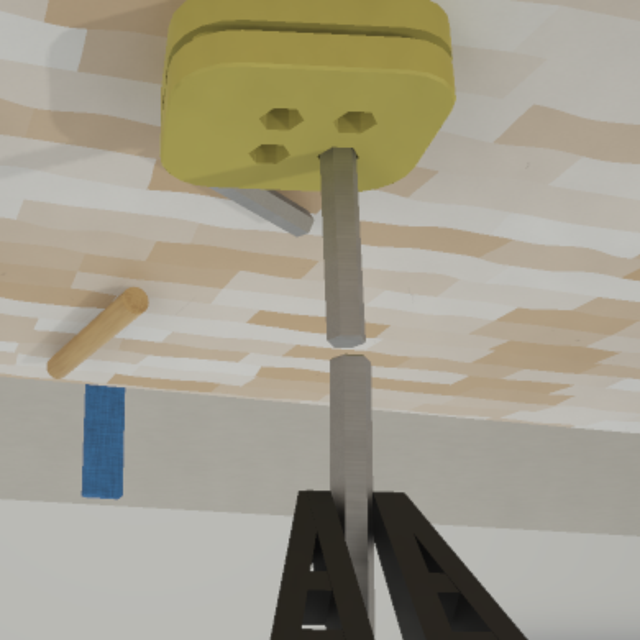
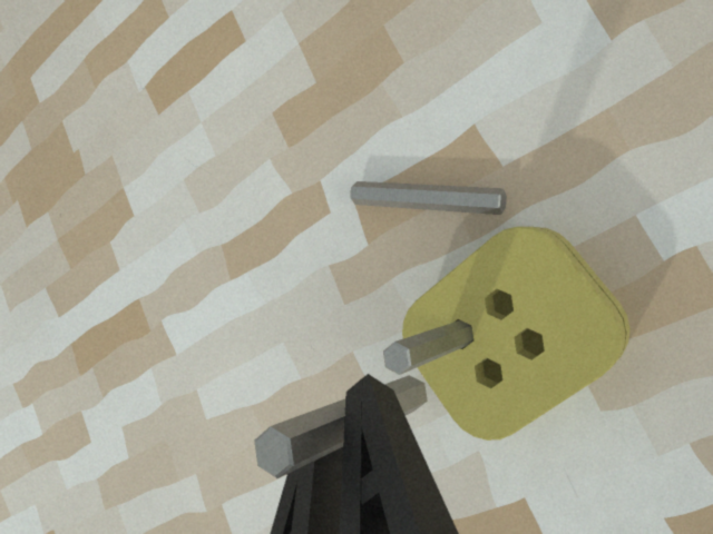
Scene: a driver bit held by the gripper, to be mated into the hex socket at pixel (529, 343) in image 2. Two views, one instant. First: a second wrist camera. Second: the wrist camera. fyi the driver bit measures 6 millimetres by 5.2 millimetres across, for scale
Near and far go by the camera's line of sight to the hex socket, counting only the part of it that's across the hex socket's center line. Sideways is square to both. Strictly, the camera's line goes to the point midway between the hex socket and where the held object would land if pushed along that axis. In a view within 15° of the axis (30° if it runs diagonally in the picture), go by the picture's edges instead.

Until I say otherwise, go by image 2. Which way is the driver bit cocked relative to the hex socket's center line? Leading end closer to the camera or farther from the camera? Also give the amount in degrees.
Farther, 1°
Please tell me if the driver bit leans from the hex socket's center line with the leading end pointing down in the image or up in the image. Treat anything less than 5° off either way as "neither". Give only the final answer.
neither
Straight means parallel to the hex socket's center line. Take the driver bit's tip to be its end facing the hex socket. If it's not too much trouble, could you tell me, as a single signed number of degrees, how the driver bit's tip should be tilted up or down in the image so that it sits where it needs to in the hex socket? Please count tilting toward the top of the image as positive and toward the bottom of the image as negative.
+2°
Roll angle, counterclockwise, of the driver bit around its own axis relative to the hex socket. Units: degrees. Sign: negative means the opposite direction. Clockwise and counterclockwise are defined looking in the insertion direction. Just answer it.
2
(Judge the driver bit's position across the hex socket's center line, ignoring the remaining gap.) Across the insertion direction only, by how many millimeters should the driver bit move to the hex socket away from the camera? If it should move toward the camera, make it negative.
-10 mm
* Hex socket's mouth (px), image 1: [281, 119]
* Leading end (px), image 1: [350, 358]
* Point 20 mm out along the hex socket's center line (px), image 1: [284, 241]
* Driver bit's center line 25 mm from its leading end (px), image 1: [351, 532]
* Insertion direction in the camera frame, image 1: [0.02, -0.96, 0.28]
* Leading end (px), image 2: [412, 392]
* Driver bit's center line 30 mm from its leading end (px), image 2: [314, 434]
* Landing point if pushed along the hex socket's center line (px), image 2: [483, 356]
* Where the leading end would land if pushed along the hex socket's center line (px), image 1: [340, 134]
